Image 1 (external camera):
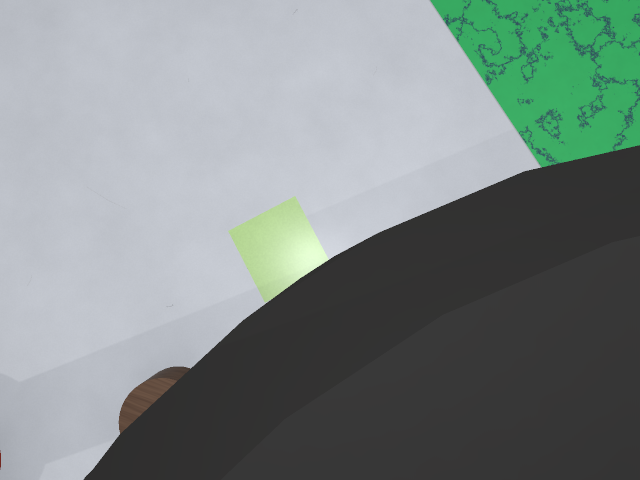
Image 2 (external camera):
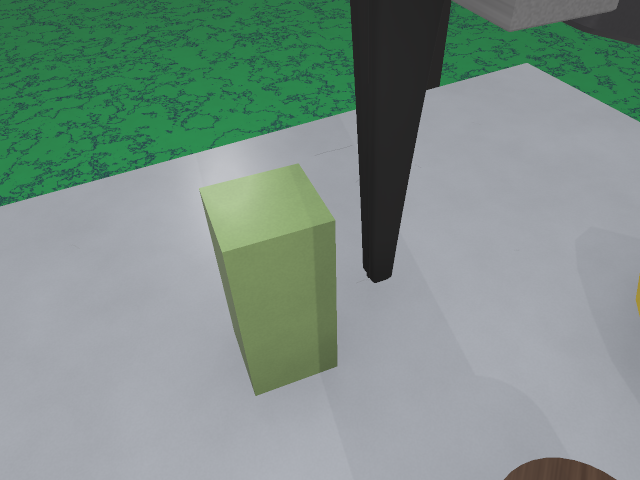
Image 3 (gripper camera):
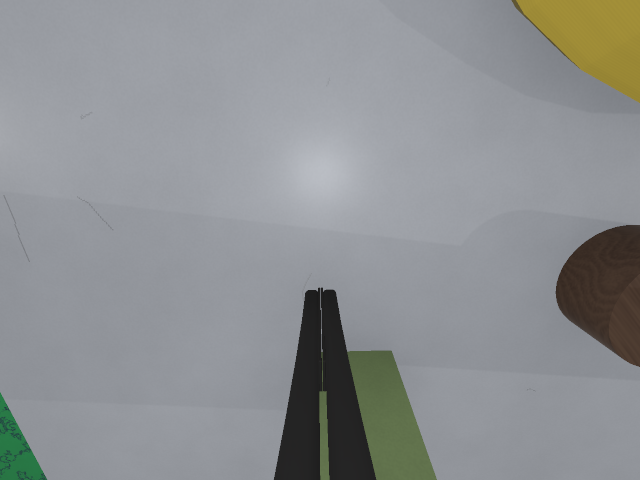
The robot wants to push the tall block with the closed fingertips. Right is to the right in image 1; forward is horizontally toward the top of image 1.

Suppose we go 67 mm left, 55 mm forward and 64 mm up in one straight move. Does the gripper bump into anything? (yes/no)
yes
